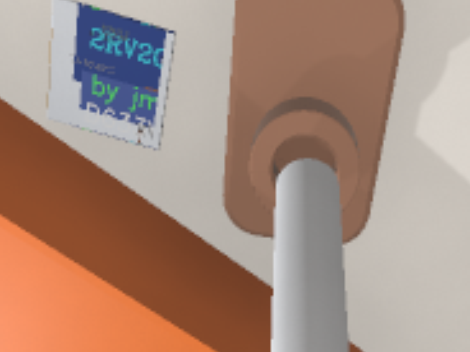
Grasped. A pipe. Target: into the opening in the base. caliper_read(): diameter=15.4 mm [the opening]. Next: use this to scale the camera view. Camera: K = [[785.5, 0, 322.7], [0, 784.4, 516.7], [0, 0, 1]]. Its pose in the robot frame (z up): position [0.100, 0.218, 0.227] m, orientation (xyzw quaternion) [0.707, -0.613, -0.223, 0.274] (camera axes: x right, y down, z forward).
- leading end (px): (307, 189)
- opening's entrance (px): (305, 171)
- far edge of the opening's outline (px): (305, 203)
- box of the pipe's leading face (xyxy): [275, 158, 339, 217]
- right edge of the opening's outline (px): (336, 171)
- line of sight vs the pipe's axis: 30.4 deg
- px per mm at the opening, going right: 4.1
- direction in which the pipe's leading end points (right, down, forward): [-0.02, -0.80, 0.60]
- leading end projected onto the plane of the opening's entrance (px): (307, 175)
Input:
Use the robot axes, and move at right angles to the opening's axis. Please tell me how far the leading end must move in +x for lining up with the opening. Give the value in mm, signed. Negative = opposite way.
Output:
1
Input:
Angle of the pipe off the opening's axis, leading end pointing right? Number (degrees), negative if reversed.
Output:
0.0
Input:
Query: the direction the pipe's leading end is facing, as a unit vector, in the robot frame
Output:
[0.20, 0.03, -0.98]
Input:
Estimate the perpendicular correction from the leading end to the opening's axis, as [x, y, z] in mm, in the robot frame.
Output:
[0.9, 0.7, 0.0]
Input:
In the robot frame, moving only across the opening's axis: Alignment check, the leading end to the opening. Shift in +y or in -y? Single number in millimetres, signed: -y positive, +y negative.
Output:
-1
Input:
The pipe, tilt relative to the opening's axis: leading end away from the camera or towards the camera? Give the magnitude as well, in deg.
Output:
11.7 deg towards
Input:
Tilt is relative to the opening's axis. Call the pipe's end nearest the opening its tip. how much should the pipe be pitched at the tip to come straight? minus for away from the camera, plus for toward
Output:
-11.7°
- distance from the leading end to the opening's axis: 1 mm
